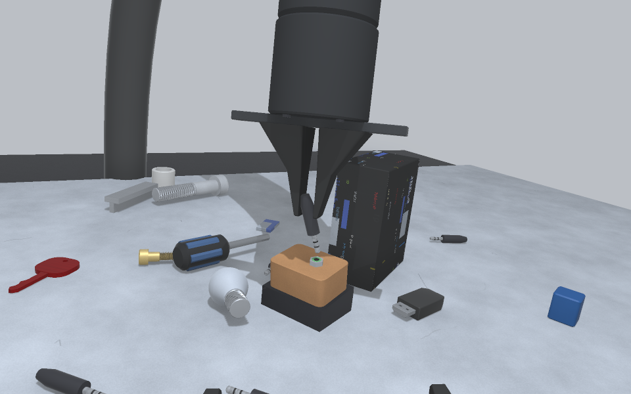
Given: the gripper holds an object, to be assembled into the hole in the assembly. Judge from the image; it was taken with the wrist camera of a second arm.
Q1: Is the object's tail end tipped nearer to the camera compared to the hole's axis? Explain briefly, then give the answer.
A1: If it were straight, the object would be seen about 62° from end-on
It's seen about 67° from end-on
Its tail end leans 67 - 62 = 5° further from the camera, so its tip points nearer to the camera
=> No
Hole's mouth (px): (316, 259)
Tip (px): (317, 252)
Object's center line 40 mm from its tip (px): (305, 196)
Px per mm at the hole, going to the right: 1.5
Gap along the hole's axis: 5.9 mm
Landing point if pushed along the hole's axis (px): (317, 260)
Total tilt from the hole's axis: 15 deg
